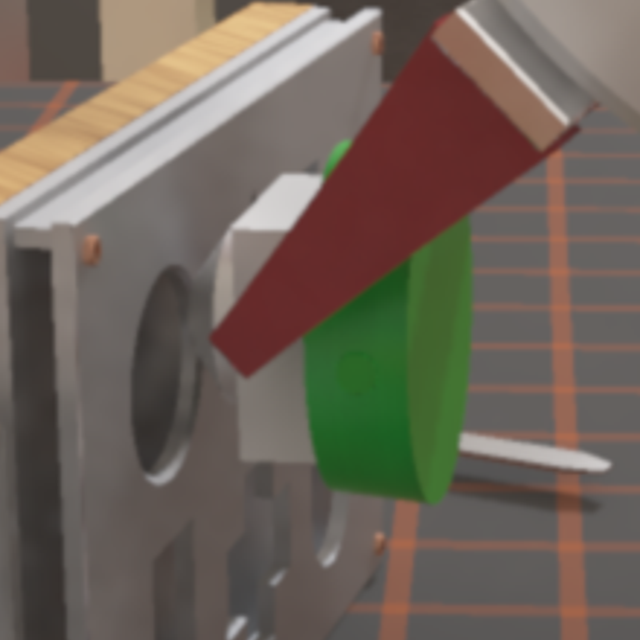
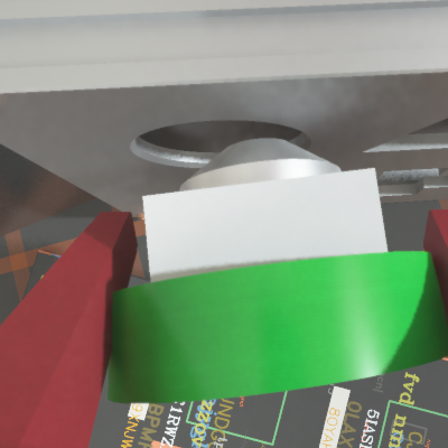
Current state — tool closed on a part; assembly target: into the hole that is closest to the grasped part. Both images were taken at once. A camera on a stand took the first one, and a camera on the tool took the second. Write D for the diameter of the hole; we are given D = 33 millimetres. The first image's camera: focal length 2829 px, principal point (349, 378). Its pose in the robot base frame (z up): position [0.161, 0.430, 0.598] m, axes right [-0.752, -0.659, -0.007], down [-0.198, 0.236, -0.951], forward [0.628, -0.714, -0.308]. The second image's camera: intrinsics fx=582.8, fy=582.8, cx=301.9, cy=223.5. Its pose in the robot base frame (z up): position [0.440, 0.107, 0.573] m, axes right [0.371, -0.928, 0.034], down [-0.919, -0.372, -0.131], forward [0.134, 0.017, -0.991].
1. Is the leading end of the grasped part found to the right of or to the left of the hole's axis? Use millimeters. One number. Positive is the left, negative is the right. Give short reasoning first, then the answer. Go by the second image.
Leading end at (257, 148), hole at (222, 147)
Gap along the axis ≈ 2.8 mm
Pushed straight in, it lands at (256, 133)
Its miss has a component of 34.3 px to the right
Scale that way ≈ 5.3 px/mm
Offset = 34.3 / 5.3 = 6.5 mm
Final answer: -6.5

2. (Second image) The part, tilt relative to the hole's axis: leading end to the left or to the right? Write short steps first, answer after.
Leading end at (257, 148)
30 mm back along its center line: (277, 314)
If it were straight, that would be at (266, 315)
The difference has a component of 11.3 px to the right
At about 5.72 px/mm, that's 11.3 / 5.72 = 2.0 mm
Its tail end leans asin(2.0 / 30) = 4° that way, so its leading end points to the left
Final answer: left

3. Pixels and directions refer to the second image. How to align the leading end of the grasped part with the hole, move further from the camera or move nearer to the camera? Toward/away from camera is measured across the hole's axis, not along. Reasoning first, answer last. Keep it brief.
The second image: leading end at (257, 148), hole at (222, 147)
The first image: leading end at (197, 312), hole at (168, 374)
Let g be the gap along the axis, d the offset away from the second image's camera, and s the offset to the right in the second image
s ≈ 6.5 mm
In the second image it looks 0.3 mm out along the axis: 0.97 g + 0.26 d - 0.01 s = 0.3
In the first image it looks -10.2 mm across the axis (down is positive): 0.96 d - 0.27 s = -10.2
Solving: g = 2.7 mm, d = -8.8 mm
Final answer: further

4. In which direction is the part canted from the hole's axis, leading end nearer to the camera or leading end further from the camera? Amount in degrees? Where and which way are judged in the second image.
further, 2 degrees
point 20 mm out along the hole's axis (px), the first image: (289, 383)
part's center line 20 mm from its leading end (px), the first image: (320, 316)
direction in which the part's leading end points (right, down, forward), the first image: [-0.98, -0.03, 0.21]
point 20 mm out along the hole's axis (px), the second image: (227, 249)
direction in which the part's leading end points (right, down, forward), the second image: [-0.13, -0.98, 0.15]
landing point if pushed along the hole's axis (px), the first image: (181, 310)
